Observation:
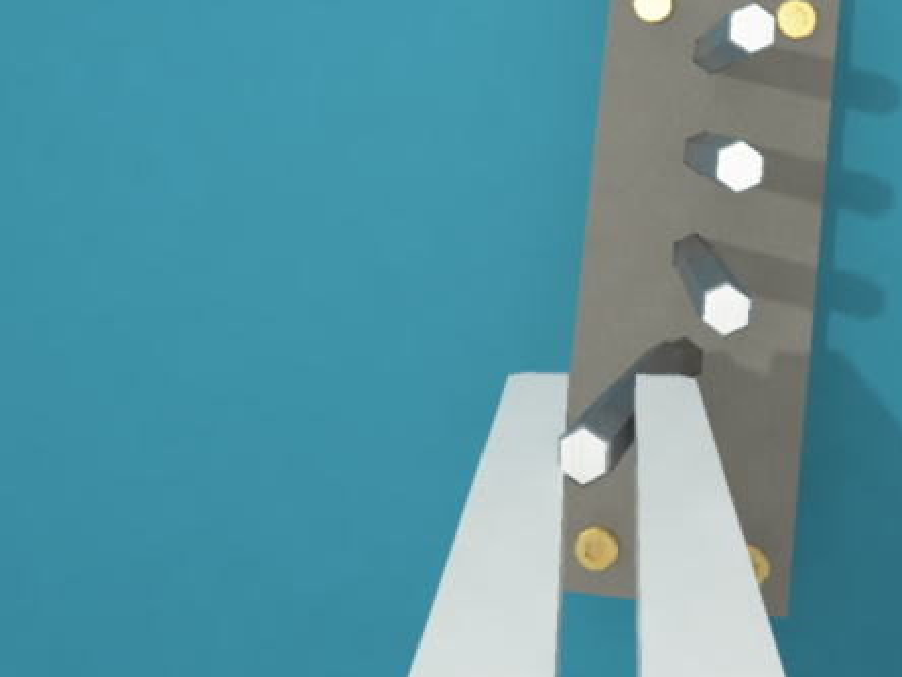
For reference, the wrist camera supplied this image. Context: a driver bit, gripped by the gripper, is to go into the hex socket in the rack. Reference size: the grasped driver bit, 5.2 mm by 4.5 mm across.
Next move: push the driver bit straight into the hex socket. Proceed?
Not yet. Swing the driver bit's tail end 9° right, pivoting on its tip. Roll it 5° clockwise, as seen from its tail end. Shift the driver bit 2.1 mm right. Then guide it straight in.
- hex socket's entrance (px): (682, 359)
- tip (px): (666, 360)
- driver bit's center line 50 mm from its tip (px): (596, 441)
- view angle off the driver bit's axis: 11°
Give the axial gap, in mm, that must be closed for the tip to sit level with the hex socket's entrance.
Unclear when looking along the axis: probably 0 to 7 mm. A look from the side would settle it.
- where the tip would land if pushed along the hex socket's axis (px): (665, 357)
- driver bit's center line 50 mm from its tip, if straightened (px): (690, 460)
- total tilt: 10°
